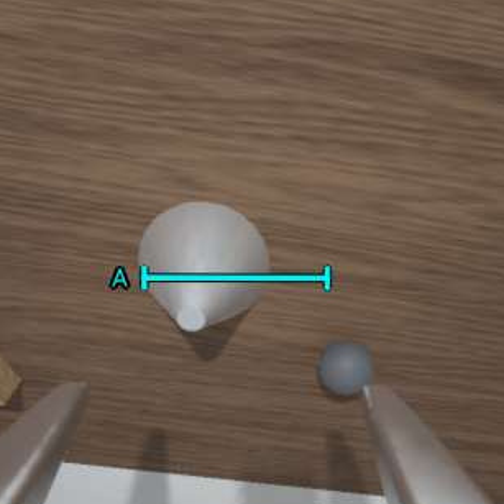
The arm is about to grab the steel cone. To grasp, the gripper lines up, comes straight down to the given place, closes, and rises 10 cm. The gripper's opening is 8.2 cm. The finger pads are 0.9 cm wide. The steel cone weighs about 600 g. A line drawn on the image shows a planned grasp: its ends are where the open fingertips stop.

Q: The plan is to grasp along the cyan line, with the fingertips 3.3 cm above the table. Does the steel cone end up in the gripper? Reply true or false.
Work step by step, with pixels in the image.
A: Open fingertips: (144, 277) and (327, 278)
Way in: clear.
The fingers overlap it by 1.9 cm from their tips.
They meet a corner or a slope.
That's too steep for friction to hold.
Answer: false
